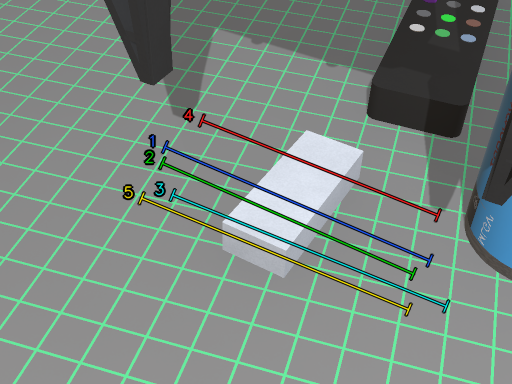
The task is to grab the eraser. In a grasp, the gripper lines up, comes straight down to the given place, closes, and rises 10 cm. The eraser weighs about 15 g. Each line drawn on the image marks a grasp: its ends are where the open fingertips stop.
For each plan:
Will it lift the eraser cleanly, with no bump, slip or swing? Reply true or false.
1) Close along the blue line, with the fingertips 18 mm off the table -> false
